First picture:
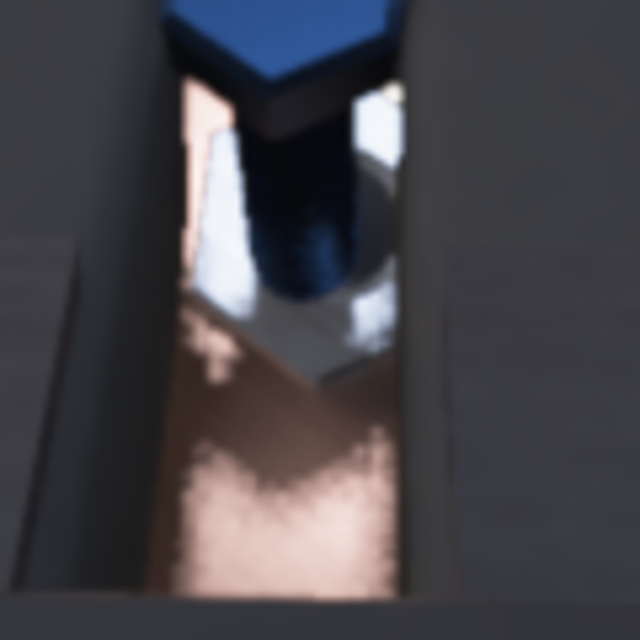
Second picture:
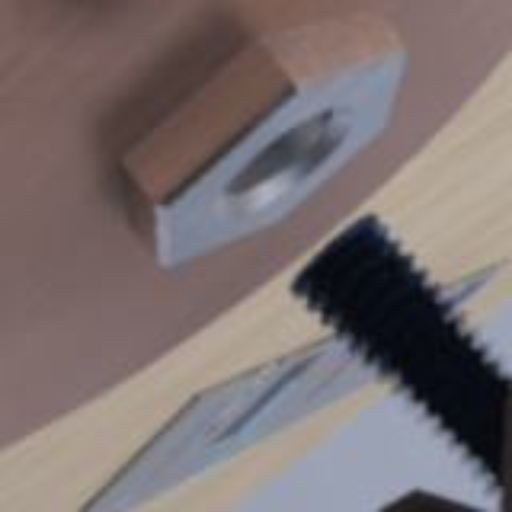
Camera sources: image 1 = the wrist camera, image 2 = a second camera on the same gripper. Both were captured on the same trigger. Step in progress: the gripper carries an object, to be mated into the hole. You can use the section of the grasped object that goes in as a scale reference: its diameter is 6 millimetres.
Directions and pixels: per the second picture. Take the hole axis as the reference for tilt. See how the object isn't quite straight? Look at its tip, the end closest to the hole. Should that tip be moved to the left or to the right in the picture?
Right

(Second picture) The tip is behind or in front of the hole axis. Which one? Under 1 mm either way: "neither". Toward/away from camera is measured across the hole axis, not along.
in front

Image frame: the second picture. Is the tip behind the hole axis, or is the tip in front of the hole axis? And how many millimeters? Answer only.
in front, 3.1 mm

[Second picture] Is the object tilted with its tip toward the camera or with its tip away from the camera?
It's tilted 3° with its tip toward the camera.

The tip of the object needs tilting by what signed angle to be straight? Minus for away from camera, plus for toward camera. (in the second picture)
-3°
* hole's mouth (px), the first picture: (334, 221)
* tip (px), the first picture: (302, 248)
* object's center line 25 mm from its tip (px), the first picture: (290, 52)
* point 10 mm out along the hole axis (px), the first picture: (333, 171)
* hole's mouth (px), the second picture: (286, 163)
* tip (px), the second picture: (331, 251)
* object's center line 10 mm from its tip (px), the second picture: (472, 399)
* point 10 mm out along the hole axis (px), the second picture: (409, 313)
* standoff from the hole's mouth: 5.6 mm
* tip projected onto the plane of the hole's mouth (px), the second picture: (258, 162)
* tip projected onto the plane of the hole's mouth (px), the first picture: (304, 273)

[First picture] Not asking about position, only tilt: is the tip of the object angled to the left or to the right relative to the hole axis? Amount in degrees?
0°
